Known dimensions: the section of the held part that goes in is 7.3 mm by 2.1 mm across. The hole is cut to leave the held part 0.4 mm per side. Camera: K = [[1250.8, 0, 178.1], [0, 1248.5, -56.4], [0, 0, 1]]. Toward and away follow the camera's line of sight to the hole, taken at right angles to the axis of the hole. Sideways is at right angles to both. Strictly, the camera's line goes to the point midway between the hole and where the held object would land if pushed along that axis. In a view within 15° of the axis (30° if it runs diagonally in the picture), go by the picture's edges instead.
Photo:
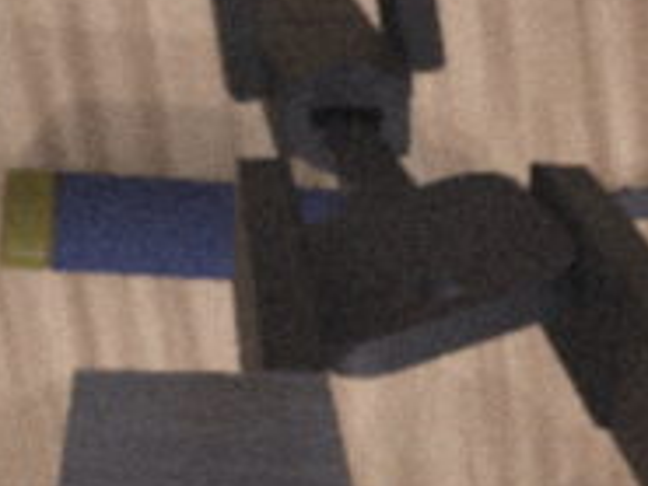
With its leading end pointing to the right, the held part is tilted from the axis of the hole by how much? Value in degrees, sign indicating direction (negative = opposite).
-3

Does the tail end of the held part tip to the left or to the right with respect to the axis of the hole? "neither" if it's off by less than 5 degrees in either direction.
neither

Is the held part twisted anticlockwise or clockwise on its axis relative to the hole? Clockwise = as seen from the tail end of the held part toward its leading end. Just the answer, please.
anticlockwise

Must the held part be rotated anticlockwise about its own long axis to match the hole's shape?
no

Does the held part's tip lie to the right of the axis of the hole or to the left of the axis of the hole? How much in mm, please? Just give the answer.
1.7 mm left

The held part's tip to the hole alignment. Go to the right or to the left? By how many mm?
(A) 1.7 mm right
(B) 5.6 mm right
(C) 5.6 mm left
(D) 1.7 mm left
A

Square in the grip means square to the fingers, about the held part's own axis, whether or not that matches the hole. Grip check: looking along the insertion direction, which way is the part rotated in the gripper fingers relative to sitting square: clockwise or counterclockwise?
Counterclockwise

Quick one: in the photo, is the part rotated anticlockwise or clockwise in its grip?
It's rotated anticlockwise in its grip.
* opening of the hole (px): (346, 118)
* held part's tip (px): (335, 133)
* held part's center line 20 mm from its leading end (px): (383, 205)
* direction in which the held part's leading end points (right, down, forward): [-0.10, -0.19, 0.98]
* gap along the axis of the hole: 1.7 mm
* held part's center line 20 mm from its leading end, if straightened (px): (371, 209)
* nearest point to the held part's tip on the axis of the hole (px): (348, 123)
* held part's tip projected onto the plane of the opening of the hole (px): (332, 127)
